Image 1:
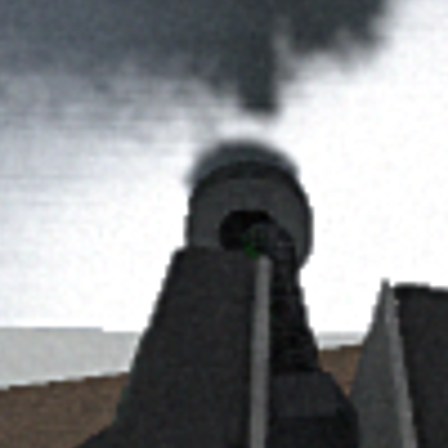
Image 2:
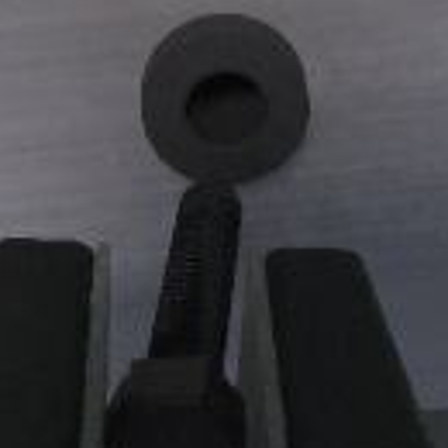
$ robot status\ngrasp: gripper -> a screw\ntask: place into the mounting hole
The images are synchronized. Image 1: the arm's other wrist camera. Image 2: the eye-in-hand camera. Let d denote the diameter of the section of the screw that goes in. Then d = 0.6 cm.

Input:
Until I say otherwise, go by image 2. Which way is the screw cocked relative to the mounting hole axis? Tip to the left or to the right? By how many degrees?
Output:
right, 6 degrees
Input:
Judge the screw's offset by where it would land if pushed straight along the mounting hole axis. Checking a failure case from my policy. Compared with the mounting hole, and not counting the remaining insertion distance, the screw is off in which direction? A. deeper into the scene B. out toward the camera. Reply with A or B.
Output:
A
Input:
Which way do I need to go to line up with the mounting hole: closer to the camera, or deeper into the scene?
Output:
Closer to the camera.
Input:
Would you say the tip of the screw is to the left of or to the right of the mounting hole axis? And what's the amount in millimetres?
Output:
left, 2.1 mm
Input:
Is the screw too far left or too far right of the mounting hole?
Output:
left
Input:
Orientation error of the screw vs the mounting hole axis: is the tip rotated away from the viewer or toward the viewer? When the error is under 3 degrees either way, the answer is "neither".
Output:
neither
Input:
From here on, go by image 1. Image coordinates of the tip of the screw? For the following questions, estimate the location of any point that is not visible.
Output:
[267, 243]
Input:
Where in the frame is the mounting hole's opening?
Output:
[249, 237]
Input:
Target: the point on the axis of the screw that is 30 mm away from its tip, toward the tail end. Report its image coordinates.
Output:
[298, 414]
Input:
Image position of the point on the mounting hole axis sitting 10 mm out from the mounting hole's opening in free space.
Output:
[246, 281]
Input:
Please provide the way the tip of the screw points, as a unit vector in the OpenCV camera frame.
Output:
[-0.16, -0.56, 0.81]
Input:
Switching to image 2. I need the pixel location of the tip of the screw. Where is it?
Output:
[210, 207]
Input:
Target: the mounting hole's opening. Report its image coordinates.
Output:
[226, 111]
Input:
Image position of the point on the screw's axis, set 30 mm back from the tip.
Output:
[177, 408]
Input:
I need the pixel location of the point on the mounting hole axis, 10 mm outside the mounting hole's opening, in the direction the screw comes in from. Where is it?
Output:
[230, 160]
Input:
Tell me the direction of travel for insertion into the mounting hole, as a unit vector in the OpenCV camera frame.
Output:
[-0.05, -0.55, 0.84]
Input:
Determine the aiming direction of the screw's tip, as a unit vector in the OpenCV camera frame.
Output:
[0.06, -0.54, 0.84]
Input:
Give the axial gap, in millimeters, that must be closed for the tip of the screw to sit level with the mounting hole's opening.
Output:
9.6 mm
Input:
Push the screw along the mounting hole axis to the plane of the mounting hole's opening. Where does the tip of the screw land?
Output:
[207, 158]
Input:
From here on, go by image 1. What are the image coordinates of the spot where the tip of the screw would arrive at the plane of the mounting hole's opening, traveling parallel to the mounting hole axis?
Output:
[268, 203]
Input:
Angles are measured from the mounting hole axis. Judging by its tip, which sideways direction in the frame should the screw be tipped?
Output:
Right
